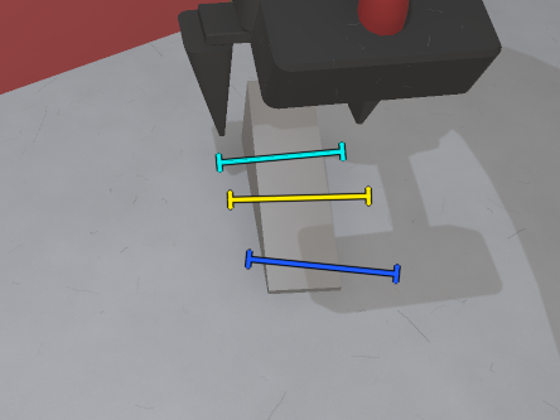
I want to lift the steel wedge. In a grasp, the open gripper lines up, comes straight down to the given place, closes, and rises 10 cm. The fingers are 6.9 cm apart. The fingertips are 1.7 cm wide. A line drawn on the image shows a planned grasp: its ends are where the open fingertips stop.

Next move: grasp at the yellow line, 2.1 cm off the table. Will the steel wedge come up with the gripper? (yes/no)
no
